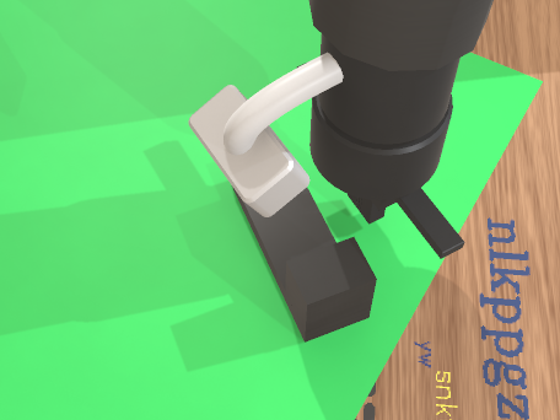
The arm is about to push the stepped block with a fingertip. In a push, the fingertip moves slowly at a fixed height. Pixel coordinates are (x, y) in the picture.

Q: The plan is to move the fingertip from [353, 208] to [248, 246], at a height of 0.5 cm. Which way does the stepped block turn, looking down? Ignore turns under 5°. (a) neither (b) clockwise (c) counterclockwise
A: c
